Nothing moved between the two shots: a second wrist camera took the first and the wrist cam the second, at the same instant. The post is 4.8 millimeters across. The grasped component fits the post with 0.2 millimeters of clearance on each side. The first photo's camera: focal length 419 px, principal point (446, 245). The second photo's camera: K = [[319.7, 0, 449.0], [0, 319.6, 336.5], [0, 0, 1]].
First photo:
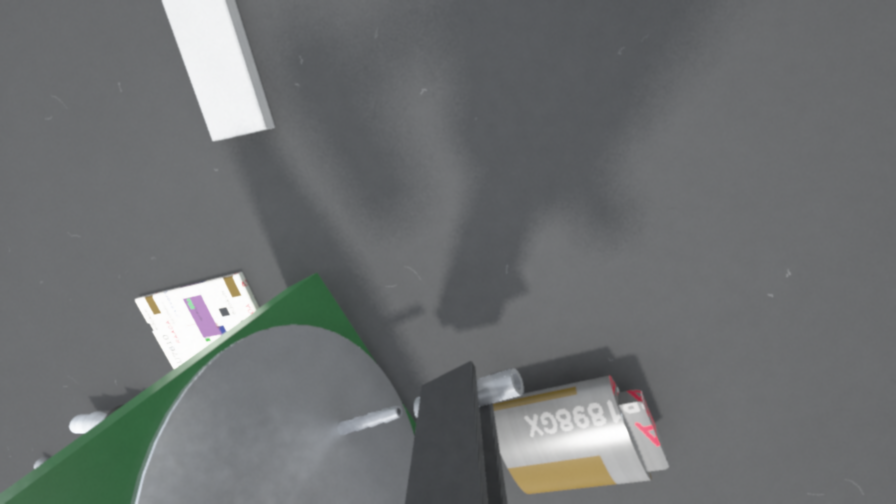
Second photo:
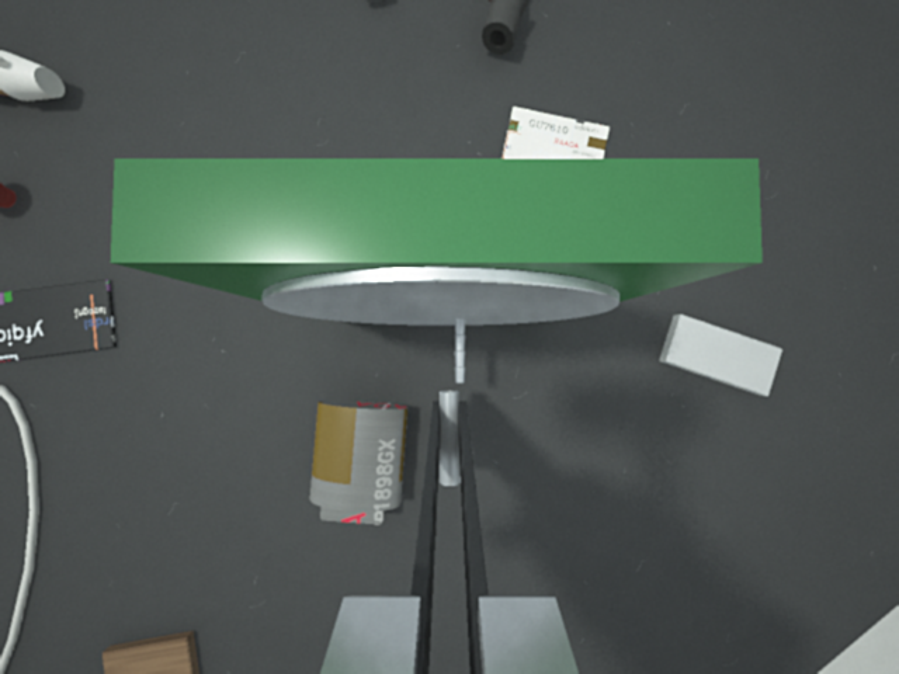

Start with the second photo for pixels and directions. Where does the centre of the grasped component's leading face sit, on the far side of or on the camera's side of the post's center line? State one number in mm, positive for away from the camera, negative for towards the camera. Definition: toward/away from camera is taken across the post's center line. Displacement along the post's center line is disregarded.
5
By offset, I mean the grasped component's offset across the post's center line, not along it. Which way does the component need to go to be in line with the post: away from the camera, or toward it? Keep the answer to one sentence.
It needs to go toward the camera.
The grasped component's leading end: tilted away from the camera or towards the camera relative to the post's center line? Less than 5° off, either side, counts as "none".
none
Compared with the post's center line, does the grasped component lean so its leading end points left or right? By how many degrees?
Left, 1°
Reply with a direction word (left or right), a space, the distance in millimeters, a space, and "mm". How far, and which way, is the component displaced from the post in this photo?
left 5 mm
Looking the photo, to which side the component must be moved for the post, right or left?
Right
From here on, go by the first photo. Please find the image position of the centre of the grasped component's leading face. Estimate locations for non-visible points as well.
(420, 409)
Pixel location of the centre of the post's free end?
(398, 411)
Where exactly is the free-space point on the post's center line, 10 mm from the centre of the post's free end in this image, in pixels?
(421, 404)
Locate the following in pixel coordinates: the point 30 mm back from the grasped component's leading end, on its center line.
(492, 388)
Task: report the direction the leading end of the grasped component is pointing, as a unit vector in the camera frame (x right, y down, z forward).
[-0.81, 0.39, 0.43]
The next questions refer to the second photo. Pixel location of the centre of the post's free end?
(460, 382)
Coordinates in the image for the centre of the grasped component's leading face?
(449, 391)
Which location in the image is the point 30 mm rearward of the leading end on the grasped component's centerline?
(449, 460)
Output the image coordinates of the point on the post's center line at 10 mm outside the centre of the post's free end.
(460, 405)
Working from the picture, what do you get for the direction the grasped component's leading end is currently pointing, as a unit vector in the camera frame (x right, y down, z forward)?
[-0.01, -1.00, 0.07]
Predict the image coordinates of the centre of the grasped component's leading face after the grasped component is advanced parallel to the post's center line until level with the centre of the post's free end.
(449, 381)
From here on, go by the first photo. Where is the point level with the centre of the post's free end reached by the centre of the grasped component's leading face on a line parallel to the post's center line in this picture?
(410, 412)
